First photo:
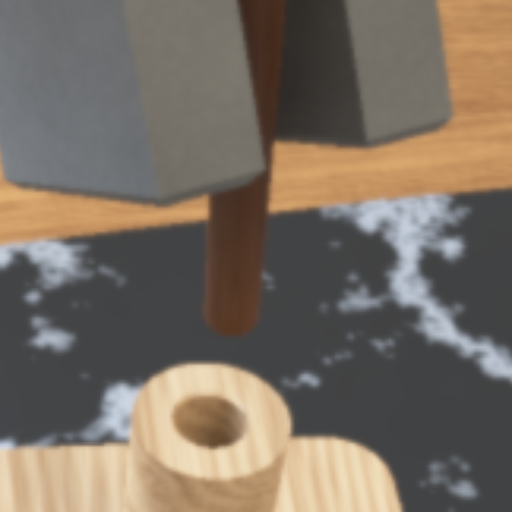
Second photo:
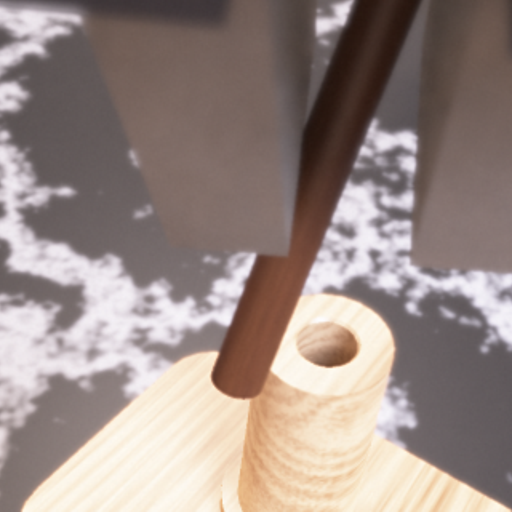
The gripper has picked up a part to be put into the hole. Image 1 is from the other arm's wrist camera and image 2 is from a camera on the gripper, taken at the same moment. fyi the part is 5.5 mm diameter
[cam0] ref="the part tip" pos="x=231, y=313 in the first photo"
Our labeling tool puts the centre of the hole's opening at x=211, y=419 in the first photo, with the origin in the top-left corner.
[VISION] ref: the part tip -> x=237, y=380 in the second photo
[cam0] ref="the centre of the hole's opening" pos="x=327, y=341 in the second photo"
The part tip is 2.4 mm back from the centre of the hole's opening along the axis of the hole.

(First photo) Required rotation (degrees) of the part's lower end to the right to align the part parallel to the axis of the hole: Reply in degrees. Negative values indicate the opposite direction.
-2
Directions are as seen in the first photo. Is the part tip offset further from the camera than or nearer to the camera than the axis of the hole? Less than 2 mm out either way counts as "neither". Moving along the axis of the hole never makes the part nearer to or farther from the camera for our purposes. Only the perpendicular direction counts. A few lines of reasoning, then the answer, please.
The first photo: lower end at x=231, y=313, hole at x=211, y=419
The second photo: lower end at x=237, y=380, hole at x=327, y=341
Let g be the gap along the axis, d the offset away from the first photo's camera, and s the offset to the right in the first photo
s ≈ 0.6 mm
In the first photo it looks 10.9 mm out along the axis: 0.7 g + 0.72 d = 10.9
In the second photo it looks -5.3 mm out along the axis: 0.7 g - 0.57 d + 0.43 s = -5.3
Solving: g = 2.4 mm, d = 12.8 mm
Answer: Further
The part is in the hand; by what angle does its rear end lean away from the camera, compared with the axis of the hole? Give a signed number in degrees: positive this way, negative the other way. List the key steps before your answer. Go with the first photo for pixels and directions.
If it were straight, the part would be seen about 48° from end-on
It's seen about 34° from end-on
Its rear end leans 48 - 34 = 14° nearer to the camera, so its lower end points further from the camera
Answer: -14
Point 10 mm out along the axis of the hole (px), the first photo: x=221, y=344
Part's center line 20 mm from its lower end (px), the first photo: x=239, y=191
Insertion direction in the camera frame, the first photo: [0.03, 0.65, 0.76]
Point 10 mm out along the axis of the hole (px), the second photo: x=340, y=275
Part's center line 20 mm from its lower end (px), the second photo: x=301, y=217
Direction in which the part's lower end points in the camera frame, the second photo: [-0.38, 0.86, 0.33]
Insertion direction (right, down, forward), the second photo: [-0.20, 0.83, 0.51]
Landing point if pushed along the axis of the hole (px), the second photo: x=235, y=396
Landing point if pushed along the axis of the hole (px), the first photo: x=229, y=331
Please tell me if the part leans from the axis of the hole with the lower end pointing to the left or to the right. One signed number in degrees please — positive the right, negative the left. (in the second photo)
-11
